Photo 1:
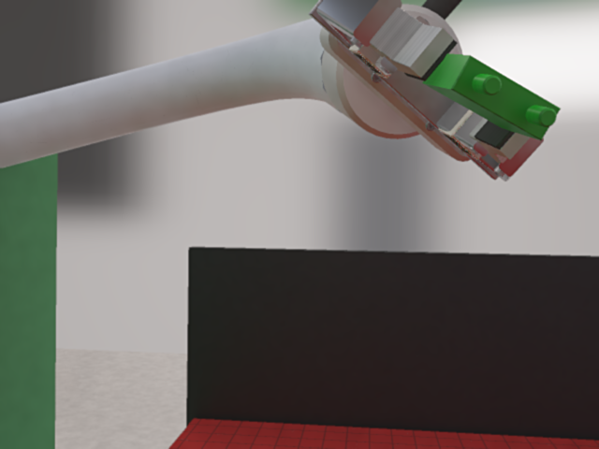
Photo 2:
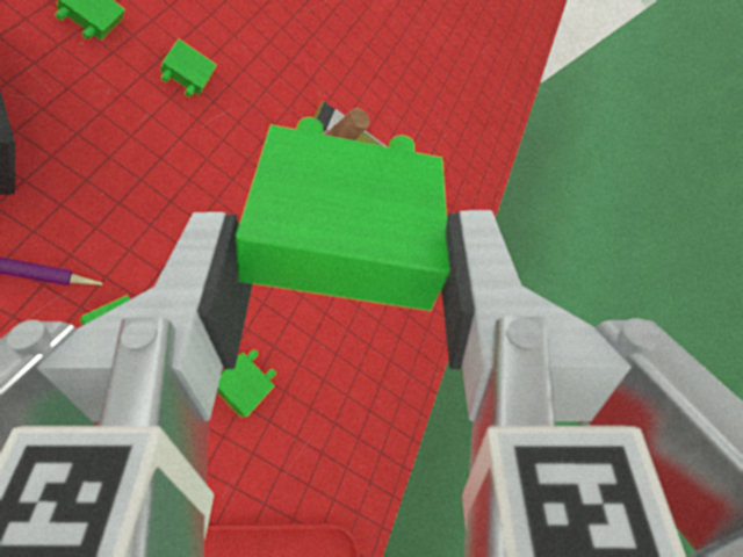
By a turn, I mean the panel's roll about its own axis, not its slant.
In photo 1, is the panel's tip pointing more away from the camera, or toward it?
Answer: Toward
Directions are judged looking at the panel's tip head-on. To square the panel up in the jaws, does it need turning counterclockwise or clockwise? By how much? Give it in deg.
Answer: 12 deg clockwise
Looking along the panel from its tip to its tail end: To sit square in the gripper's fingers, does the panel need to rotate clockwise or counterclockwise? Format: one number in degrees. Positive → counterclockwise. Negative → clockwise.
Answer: -12
